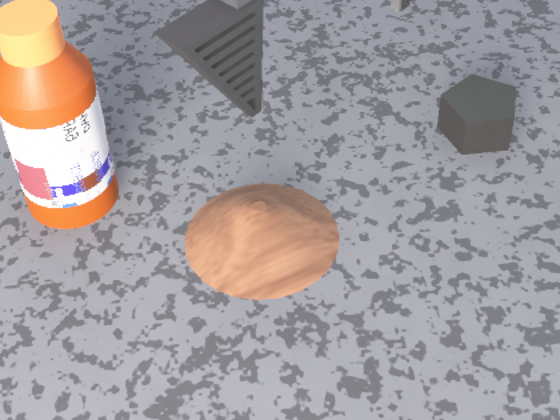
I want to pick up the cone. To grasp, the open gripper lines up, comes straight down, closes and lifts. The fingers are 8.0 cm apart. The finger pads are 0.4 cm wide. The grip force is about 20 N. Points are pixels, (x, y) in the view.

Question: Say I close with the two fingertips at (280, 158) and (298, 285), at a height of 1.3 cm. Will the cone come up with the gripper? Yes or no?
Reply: No
